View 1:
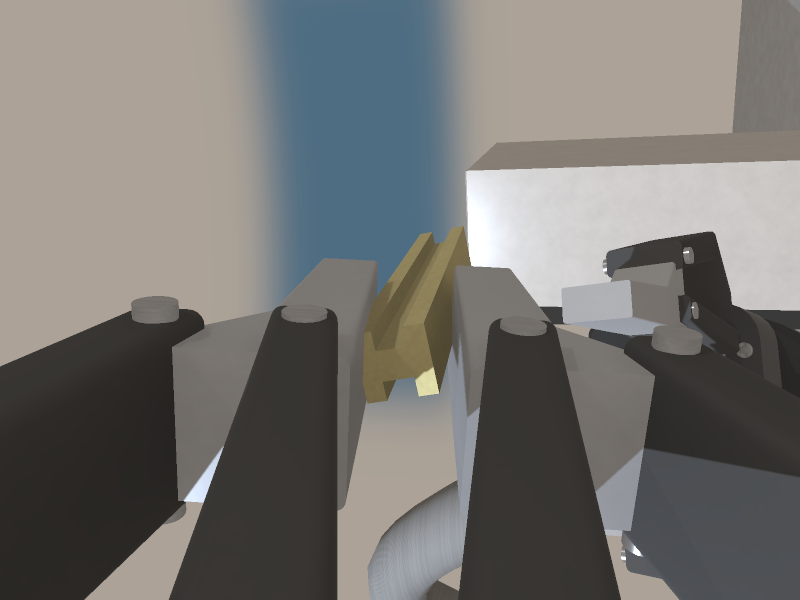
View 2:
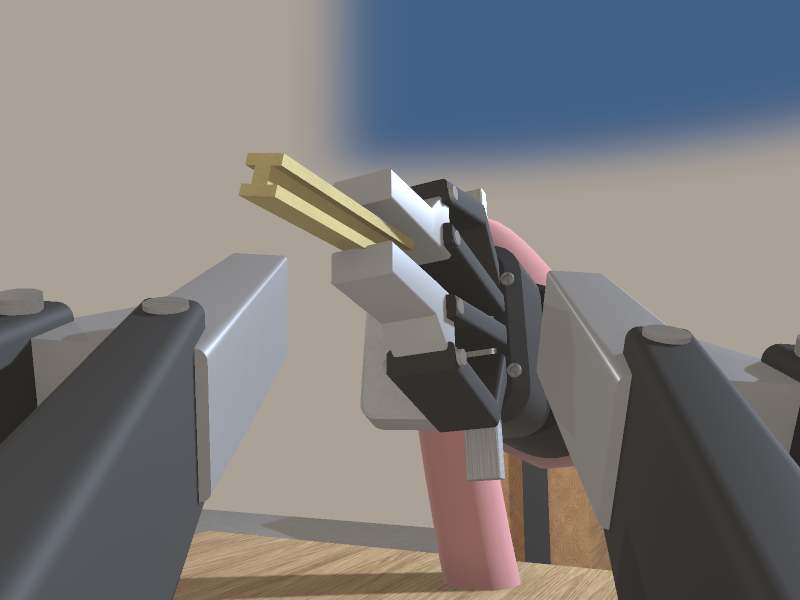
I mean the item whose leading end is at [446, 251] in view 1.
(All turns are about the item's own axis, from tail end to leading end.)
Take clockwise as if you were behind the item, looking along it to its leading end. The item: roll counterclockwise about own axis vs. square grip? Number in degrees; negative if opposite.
15
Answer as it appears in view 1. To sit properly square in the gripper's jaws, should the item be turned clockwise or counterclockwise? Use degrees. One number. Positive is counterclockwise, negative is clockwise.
-15
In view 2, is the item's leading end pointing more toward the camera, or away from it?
Toward
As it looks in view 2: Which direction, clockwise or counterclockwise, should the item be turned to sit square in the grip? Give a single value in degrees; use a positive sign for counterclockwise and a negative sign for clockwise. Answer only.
15
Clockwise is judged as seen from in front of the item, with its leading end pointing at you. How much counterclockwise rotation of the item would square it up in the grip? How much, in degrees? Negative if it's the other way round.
15
